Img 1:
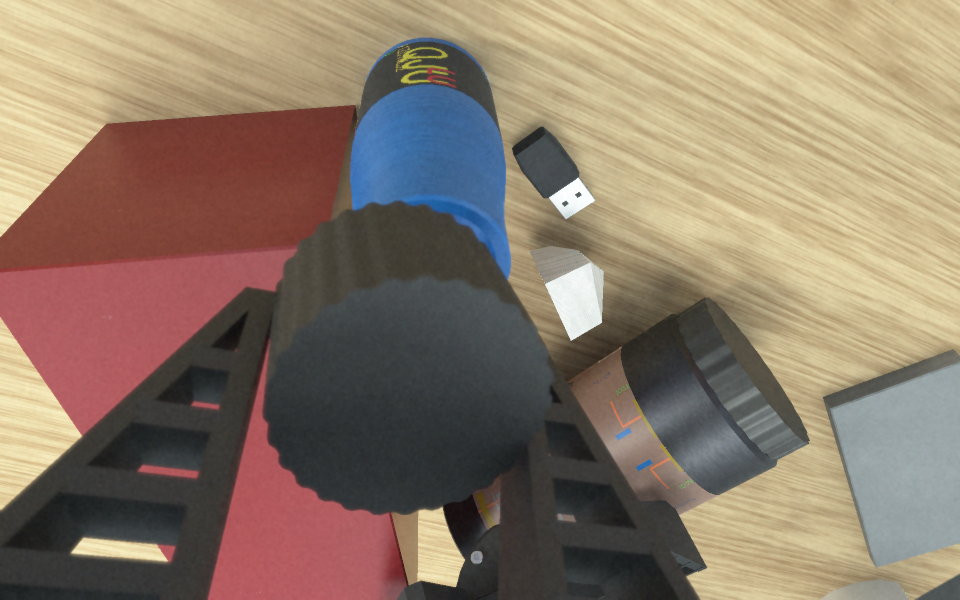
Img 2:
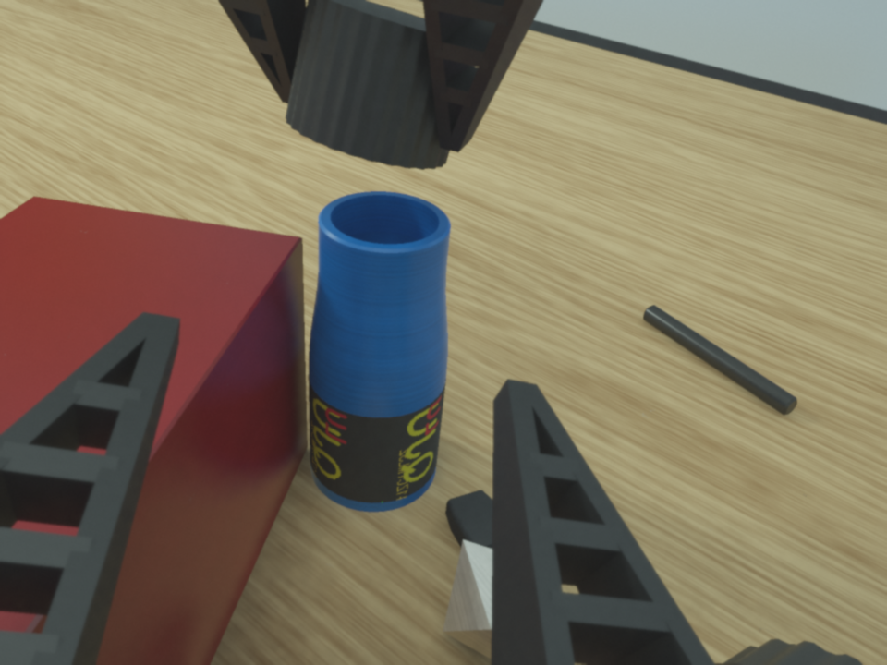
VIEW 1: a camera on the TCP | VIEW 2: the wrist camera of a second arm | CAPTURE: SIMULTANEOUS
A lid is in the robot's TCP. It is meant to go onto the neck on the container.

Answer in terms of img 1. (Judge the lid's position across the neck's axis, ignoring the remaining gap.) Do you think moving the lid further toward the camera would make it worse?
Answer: Yes
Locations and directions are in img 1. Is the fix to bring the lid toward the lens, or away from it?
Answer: Away from the lens, 4 mm.
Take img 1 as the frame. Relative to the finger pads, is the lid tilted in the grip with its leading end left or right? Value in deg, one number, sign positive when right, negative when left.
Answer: -6
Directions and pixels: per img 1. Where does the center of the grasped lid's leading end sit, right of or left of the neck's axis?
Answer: Left
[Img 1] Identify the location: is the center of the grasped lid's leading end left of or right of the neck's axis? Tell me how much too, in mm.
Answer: 7 mm left
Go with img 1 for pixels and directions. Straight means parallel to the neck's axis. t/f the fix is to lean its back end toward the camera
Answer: false
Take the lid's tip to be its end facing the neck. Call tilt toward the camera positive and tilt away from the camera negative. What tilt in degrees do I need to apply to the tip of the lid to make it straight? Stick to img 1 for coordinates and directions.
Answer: +11°
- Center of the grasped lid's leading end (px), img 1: [392, 308]
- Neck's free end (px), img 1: [429, 268]
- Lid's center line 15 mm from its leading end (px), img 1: [402, 353]
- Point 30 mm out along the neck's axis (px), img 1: [431, 373]
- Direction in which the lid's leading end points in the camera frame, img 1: [-0.23, -0.46, 0.86]
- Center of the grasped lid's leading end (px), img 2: [367, 139]
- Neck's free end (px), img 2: [385, 218]
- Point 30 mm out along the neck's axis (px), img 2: [390, 99]
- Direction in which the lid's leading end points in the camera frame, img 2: [-0.28, 0.86, 0.42]
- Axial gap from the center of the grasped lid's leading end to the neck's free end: 18 mm
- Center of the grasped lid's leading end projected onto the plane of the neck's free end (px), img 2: [365, 206]
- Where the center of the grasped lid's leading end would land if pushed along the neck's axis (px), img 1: [396, 251]
